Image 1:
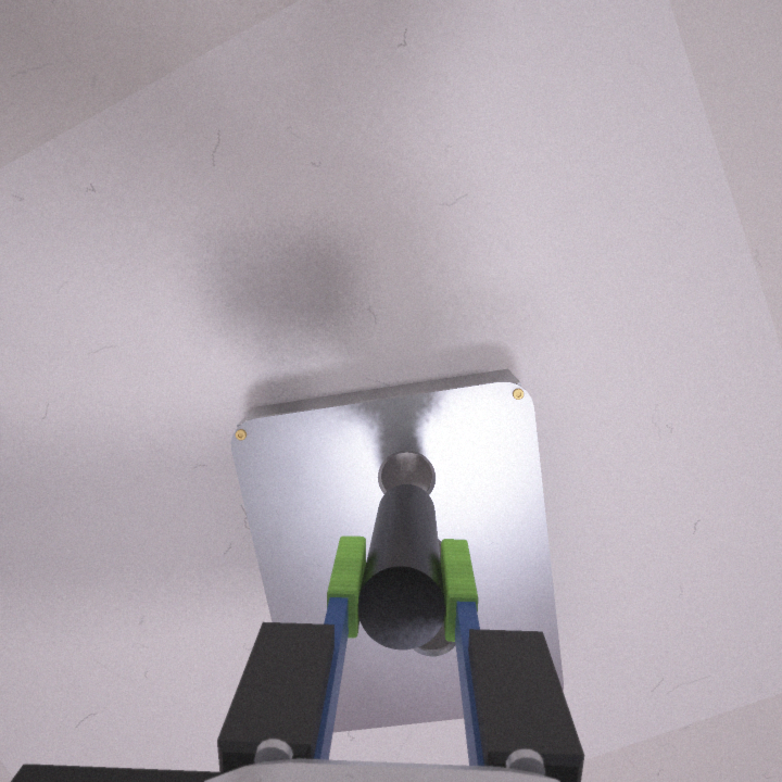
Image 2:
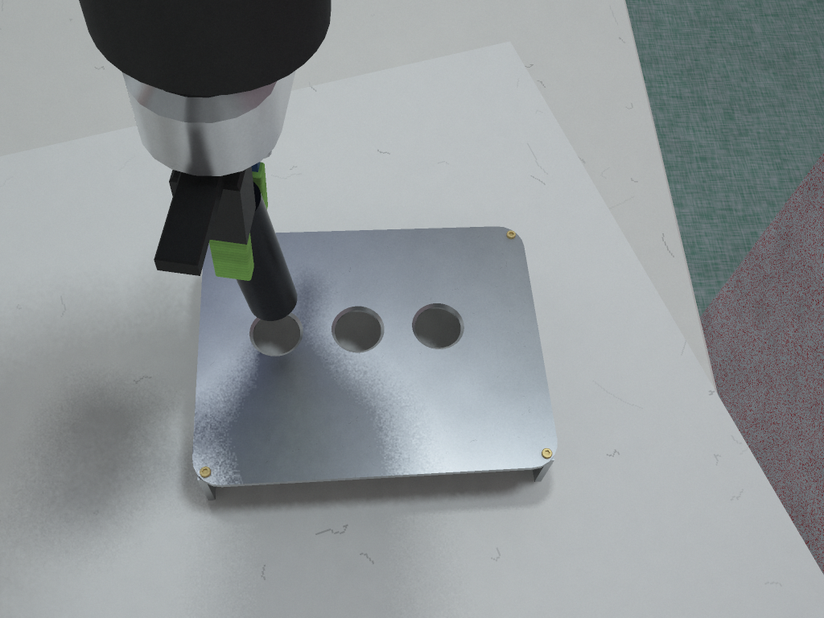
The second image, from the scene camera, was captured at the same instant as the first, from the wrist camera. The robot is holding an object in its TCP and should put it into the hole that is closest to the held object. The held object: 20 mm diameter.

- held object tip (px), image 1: (406, 512)
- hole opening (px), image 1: (406, 478)
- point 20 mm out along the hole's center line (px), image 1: (406, 499)
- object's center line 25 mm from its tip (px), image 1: (405, 538)
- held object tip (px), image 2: (273, 299)
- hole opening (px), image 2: (276, 332)
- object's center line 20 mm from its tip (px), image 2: (262, 273)
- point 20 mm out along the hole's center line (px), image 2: (272, 309)
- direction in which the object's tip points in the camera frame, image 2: [0.06, 0.49, 0.87]
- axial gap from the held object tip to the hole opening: 28.7 mm
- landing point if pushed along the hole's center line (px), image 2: (278, 332)
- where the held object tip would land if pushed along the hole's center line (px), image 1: (406, 480)

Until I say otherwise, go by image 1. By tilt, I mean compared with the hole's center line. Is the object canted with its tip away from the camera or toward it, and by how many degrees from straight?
Tip away from the camera, 7°

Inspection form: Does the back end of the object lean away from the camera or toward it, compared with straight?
The back end leans 7° toward the camera.

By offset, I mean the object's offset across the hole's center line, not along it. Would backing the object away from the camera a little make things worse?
Yes

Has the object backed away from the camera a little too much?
Yes
